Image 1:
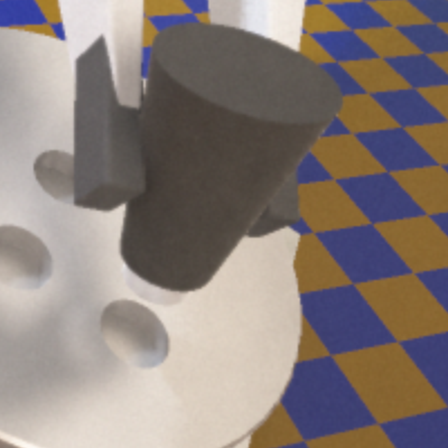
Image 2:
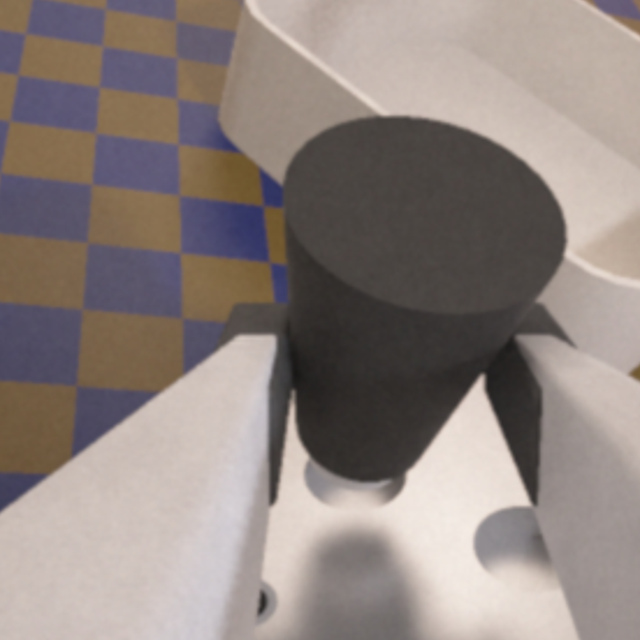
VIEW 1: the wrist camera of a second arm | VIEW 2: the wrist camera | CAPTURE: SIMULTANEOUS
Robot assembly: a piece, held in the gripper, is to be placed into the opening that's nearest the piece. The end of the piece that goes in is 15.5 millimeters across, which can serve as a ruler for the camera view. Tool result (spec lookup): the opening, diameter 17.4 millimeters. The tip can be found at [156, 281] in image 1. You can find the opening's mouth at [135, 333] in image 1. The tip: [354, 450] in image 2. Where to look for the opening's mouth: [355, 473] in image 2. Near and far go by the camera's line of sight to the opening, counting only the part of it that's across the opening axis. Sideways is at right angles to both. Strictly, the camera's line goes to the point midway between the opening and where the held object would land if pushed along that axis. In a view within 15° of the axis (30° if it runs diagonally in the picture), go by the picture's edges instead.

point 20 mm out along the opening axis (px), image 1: [183, 285]
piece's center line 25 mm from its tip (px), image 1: [195, 190]
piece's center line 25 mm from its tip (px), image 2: [384, 349]
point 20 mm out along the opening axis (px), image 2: [356, 380]
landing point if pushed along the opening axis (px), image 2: [354, 502]
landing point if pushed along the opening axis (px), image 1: [130, 307]
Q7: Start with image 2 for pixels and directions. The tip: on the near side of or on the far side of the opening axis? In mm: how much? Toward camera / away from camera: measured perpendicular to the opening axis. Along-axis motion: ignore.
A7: 6.6 mm to the near side
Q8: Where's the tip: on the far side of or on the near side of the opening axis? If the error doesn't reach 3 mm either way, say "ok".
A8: near side
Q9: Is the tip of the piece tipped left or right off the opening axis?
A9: left
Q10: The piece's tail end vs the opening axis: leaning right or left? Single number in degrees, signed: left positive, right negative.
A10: -9
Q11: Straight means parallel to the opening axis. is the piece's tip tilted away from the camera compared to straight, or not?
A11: yes
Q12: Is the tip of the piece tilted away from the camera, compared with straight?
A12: Yes
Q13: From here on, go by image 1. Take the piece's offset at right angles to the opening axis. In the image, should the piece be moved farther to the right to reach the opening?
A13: Yes
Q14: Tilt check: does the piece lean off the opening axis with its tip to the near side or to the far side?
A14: near side
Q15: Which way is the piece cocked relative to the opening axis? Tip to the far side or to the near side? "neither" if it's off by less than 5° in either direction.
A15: neither
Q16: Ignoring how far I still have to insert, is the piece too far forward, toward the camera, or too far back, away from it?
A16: It's too far back.
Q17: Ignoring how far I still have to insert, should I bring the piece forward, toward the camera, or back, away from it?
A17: I should bring it forward.
